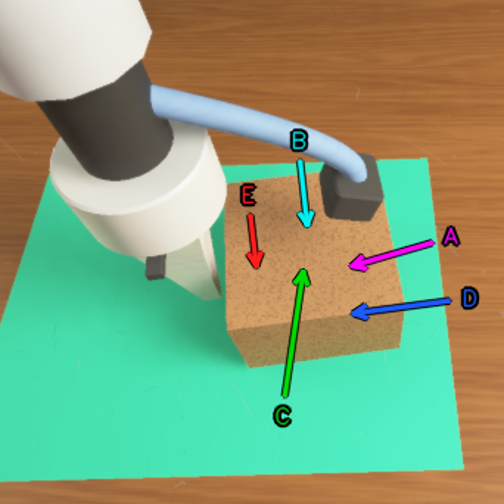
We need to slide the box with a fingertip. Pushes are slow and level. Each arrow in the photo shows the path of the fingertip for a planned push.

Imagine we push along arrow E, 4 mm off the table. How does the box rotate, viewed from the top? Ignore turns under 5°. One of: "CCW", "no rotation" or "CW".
CCW
